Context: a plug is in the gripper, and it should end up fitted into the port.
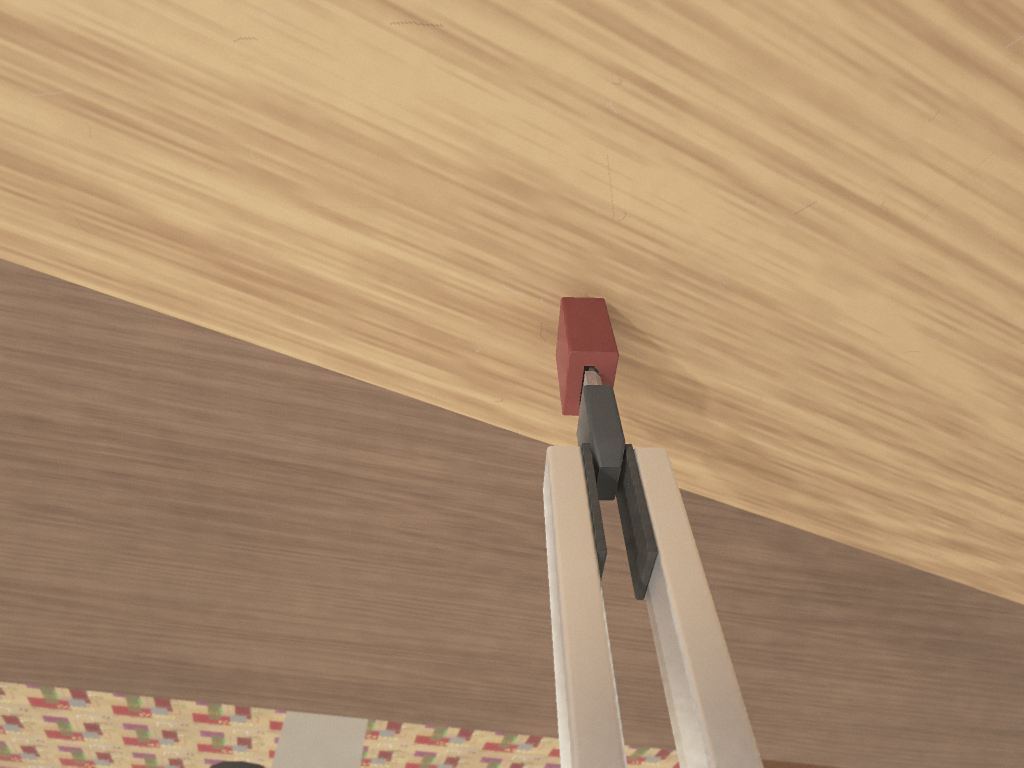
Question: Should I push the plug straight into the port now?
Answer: Yes. It's lined up and straight, so slide it straight in.

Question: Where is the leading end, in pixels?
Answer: (590,390)

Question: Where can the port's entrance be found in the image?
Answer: (589,386)

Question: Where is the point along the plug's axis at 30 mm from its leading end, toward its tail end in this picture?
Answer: (604,466)

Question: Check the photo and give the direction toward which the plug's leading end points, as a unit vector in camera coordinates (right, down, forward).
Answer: [-0.01, -0.61, 0.79]

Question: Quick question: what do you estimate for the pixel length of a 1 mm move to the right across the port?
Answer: 3.5

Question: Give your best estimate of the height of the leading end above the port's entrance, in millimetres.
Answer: 1.9 mm

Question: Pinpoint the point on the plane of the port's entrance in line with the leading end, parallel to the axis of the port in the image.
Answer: (589,385)

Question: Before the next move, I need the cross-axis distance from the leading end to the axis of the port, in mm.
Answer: 0.0 mm
